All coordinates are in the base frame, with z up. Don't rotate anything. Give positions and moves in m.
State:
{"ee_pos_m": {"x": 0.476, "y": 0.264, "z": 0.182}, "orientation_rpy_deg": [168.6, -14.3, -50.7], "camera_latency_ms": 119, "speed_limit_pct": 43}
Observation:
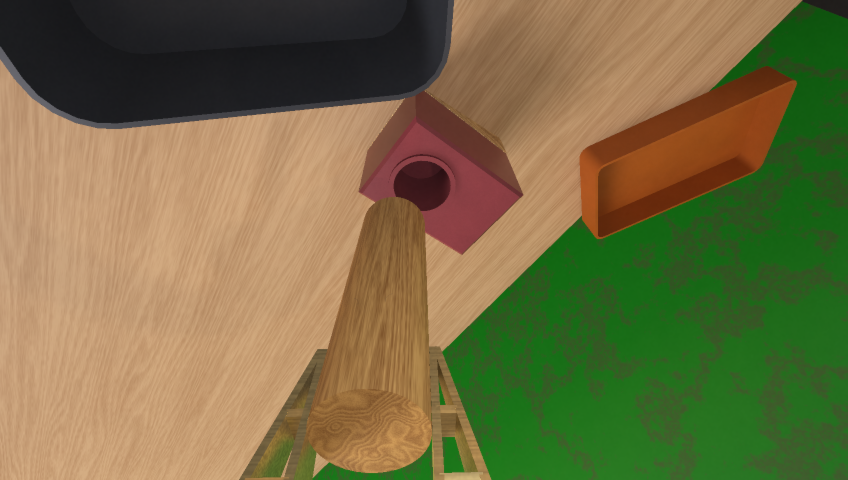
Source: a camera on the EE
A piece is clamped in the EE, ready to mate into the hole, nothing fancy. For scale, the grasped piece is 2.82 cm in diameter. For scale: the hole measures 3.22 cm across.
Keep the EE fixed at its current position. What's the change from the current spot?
{"x": 0.000, "y": 0.000, "z": 0.000}
